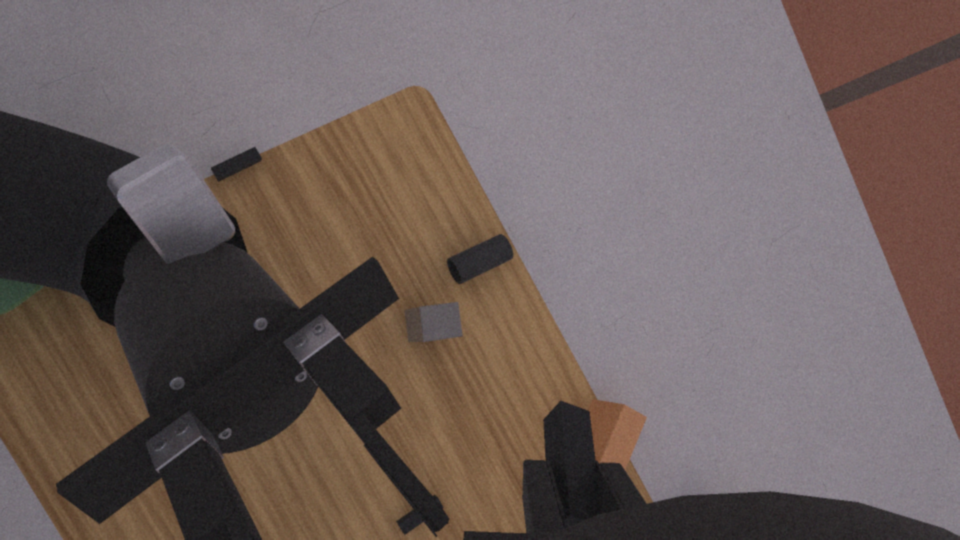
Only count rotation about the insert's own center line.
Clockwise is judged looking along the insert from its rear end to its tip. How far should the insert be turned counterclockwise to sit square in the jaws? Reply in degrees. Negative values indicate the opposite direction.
27
